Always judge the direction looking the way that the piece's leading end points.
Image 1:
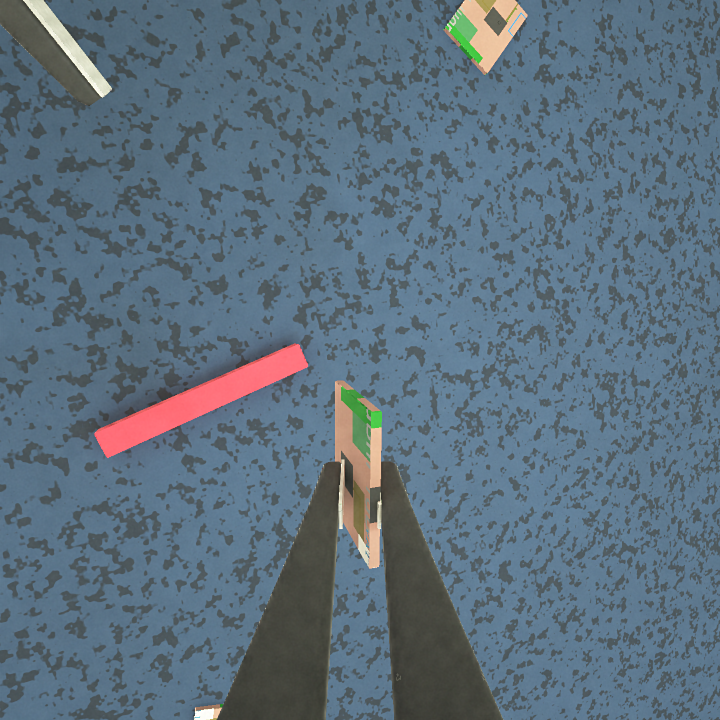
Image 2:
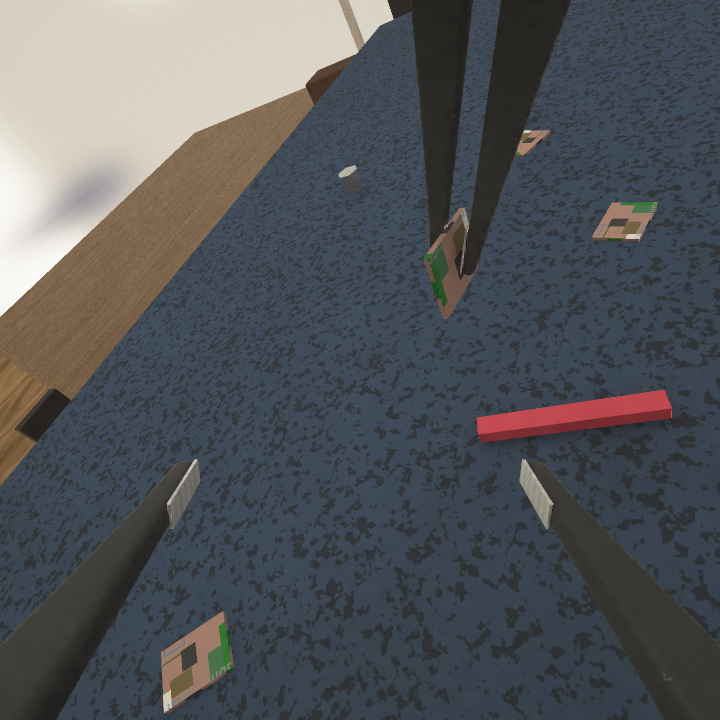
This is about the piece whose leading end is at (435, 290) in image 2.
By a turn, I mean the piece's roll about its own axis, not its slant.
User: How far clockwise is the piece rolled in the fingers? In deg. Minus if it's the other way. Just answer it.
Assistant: 18.8

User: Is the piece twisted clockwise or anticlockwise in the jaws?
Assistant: clockwise
